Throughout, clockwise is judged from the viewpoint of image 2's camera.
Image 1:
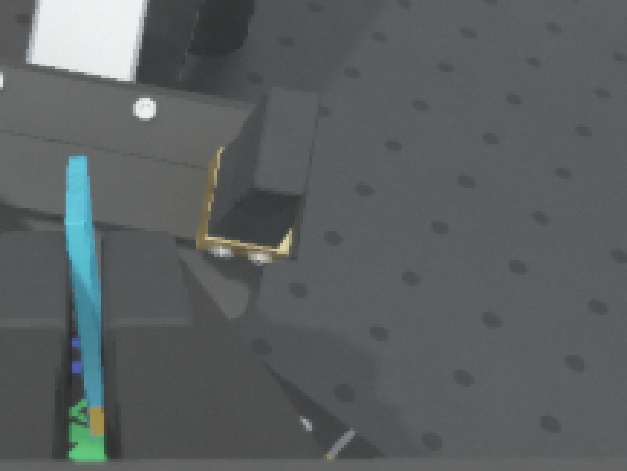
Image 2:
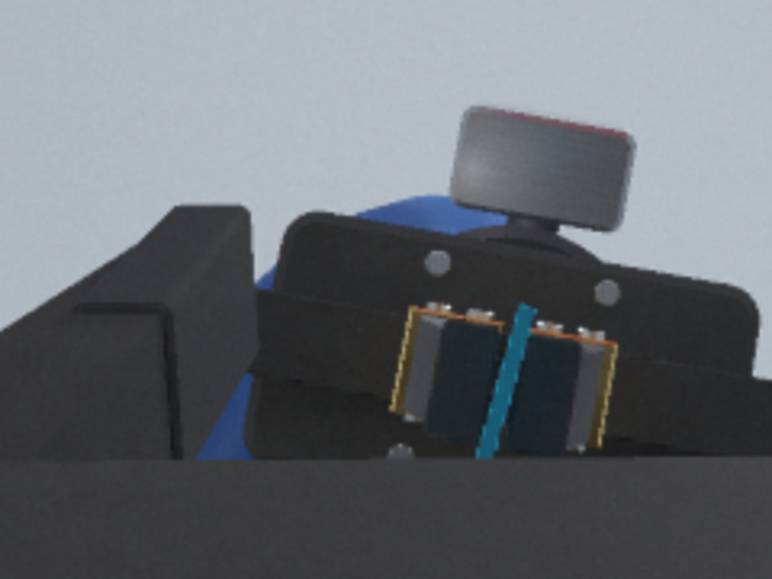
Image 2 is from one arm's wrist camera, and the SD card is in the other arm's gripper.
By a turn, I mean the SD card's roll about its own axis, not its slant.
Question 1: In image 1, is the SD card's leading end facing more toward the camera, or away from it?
away
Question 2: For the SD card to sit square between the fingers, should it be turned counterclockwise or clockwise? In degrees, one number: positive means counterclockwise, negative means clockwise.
6
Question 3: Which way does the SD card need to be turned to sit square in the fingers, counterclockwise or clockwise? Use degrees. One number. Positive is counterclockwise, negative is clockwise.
6
